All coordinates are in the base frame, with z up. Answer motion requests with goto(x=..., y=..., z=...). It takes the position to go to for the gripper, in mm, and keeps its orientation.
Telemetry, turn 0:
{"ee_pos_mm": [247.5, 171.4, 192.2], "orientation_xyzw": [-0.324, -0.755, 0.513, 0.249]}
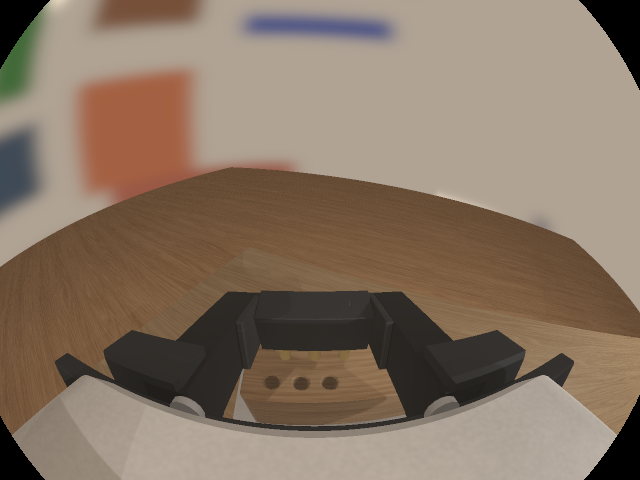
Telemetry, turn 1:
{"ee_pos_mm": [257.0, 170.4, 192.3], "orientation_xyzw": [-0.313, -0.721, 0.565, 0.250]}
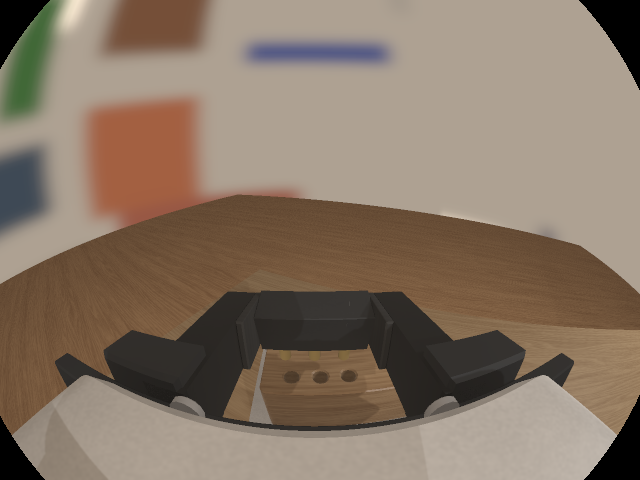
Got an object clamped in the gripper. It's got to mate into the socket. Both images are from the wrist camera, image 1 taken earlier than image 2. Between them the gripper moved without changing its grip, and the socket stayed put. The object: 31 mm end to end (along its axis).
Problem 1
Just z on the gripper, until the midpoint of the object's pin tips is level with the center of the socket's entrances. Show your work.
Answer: Now at [257.0, 170.4, 192.3]
Move by [0.0, 0.0, -7.7]
x: 257.0 + 0.0 = 257.0
y: 170.4 + 0.0 = 170.4
z: 192.3 - 7.7 = 184.6
=> goto(x=257.0, y=170.4, z=184.6)
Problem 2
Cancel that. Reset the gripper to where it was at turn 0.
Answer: goto(x=247.5, y=171.4, z=192.2)
